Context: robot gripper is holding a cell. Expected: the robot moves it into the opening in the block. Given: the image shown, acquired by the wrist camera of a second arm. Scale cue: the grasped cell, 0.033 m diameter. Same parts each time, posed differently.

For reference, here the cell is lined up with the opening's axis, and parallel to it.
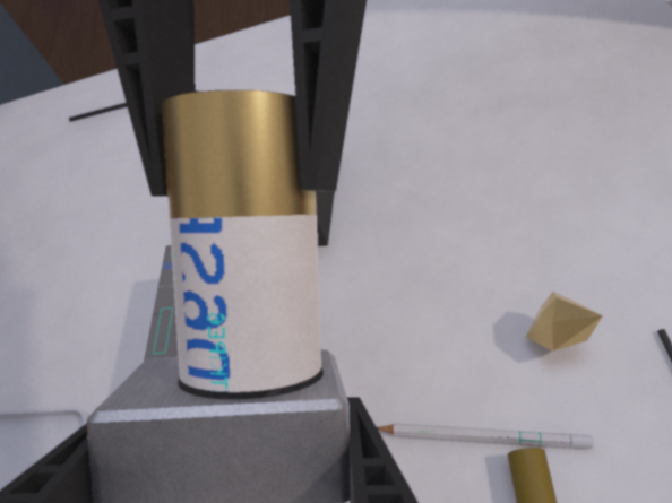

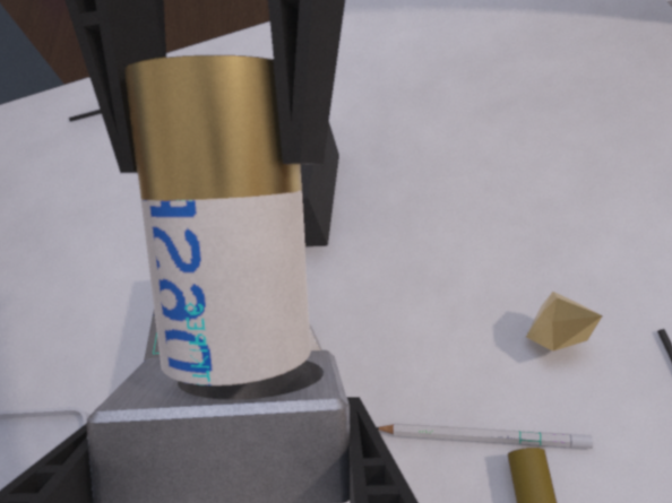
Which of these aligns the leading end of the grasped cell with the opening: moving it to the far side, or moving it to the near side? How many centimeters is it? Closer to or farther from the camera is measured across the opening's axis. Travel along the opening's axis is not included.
Far side, 0.56 cm

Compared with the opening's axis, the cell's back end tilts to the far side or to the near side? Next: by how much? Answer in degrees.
Near side, 5°

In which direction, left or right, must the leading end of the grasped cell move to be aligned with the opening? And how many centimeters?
Right, 0.31 cm

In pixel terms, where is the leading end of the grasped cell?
x=237, y=356

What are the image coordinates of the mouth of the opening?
x=252, y=375

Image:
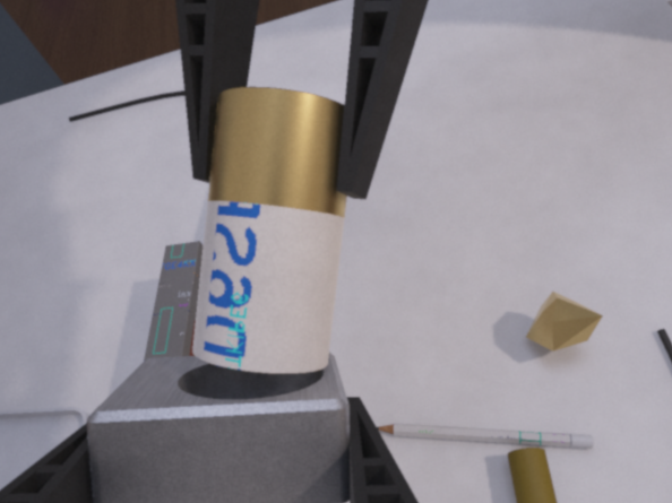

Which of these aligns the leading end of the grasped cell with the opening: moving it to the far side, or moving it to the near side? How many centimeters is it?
Near side, 0.49 cm

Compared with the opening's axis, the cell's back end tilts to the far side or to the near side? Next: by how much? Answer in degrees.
Far side, 2°

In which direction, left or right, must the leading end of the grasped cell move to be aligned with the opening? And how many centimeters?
Left, 0.24 cm

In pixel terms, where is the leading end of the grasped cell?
x=261, y=357

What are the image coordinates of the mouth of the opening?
x=252, y=375

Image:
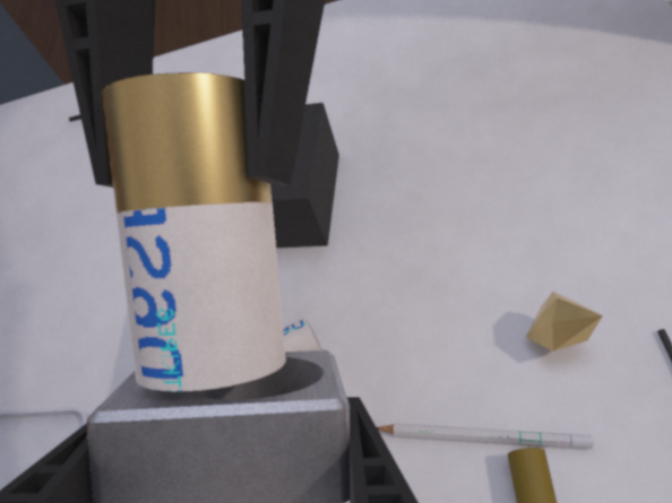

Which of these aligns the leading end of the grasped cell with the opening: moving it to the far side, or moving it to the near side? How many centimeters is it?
Far side, 0.36 cm

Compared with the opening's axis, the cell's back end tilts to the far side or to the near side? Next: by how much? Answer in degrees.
Far side, 1°

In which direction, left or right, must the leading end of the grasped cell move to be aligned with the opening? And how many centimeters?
Right, 0.88 cm

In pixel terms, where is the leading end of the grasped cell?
x=213, y=369

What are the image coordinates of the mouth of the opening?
x=252, y=375

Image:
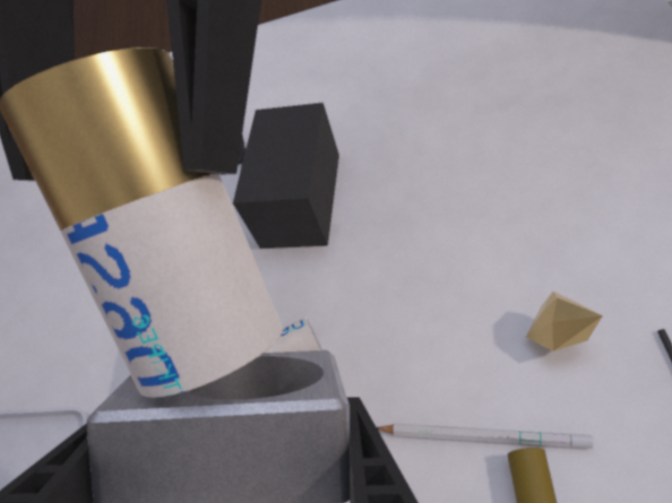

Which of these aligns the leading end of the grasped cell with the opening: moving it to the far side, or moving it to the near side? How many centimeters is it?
Far side, 0.76 cm

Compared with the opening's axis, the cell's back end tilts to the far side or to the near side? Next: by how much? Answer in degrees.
Near side, 3°

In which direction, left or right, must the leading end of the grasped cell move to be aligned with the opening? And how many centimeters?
Right, 0.85 cm

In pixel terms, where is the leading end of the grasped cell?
x=213, y=357

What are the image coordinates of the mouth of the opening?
x=252, y=375

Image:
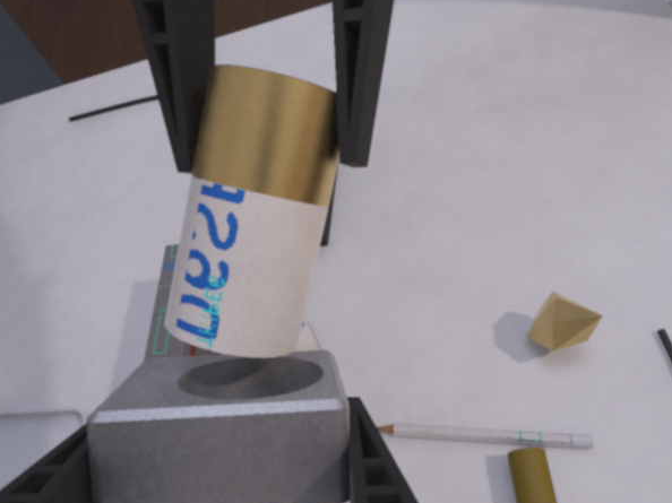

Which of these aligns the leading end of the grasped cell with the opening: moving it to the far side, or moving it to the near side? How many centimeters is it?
Near side, 0.89 cm

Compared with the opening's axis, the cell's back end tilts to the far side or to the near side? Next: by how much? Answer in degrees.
Near side, 5°

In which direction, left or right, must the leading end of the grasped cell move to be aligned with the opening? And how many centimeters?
Right, 0.42 cm

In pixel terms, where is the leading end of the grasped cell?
x=232, y=334

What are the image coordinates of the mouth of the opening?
x=252, y=375

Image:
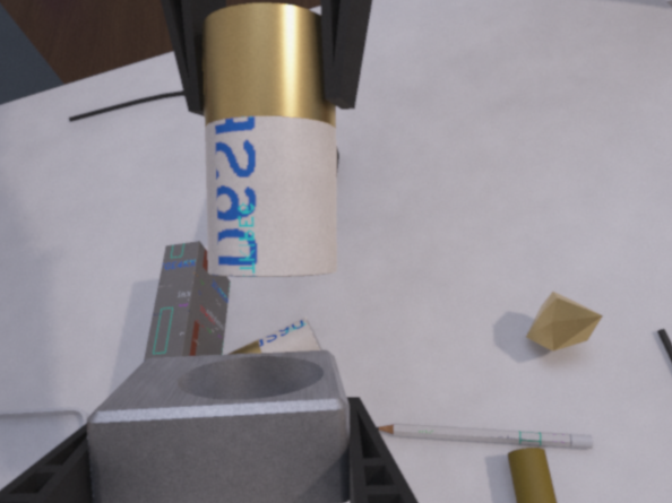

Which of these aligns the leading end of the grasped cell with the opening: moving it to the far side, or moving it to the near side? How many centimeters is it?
Near side, 1.39 cm

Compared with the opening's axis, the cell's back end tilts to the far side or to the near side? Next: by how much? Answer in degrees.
Far side, 2°

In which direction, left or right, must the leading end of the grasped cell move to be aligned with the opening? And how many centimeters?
Left, 0.64 cm

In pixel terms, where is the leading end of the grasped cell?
x=273, y=273

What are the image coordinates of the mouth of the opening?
x=252, y=375

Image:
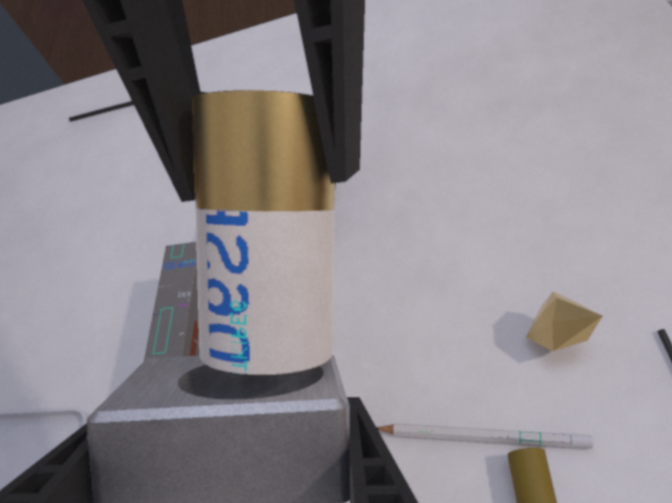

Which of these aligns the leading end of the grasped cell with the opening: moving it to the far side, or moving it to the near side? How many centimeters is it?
Near side, 0.76 cm

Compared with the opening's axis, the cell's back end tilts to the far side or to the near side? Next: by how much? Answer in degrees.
Near side, 3°

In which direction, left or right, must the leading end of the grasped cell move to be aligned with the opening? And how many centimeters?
Left, 0.39 cm

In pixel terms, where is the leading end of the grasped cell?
x=267, y=353

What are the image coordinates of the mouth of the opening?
x=252, y=375
